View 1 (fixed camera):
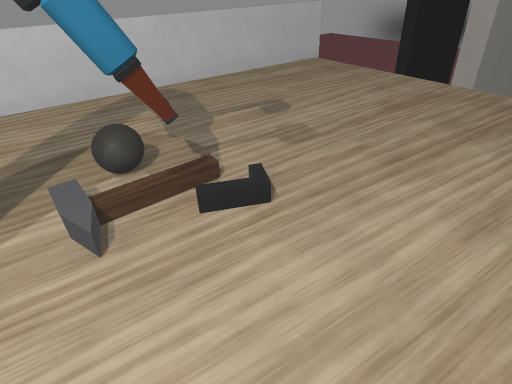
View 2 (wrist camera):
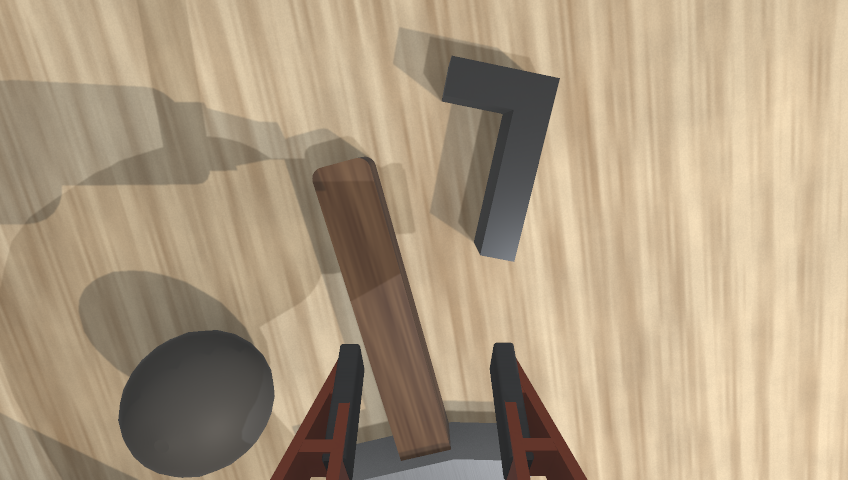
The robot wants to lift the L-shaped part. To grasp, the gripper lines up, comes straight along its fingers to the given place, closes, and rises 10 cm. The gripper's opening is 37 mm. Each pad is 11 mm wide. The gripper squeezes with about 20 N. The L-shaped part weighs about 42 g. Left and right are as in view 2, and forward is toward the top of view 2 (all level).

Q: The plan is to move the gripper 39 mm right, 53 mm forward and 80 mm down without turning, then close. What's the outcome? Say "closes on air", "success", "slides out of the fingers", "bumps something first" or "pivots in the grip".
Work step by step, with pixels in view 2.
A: Open fingertips: (472, 160) and (556, 159)
Their height above the table: 21 mm
Way in: clear.
The fingers overlap it by 10 mm from their tips.
Width at the pads: 18 mm
Once gripped, the pads press on it head-on.
Weight: about 42 g
Center of mass: (503, 147)
The pads can hold that.
Answer: success

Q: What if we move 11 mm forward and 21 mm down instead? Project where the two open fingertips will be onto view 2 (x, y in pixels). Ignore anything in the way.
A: (370, 296) and (482, 295)

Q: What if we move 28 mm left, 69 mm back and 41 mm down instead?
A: (313, 462) and (402, 462)
